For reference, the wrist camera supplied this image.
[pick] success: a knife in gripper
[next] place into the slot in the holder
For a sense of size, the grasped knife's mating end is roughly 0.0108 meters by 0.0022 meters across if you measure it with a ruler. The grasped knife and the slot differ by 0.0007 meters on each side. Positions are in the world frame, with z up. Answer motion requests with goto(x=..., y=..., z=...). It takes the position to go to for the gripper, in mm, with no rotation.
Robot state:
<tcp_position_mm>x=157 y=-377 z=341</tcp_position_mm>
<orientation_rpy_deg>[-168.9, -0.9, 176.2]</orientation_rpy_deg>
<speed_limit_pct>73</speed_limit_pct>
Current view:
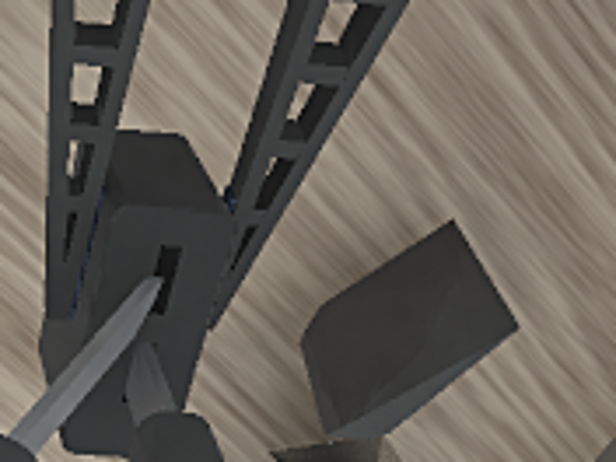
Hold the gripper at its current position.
goto(x=157, y=-377, z=341)
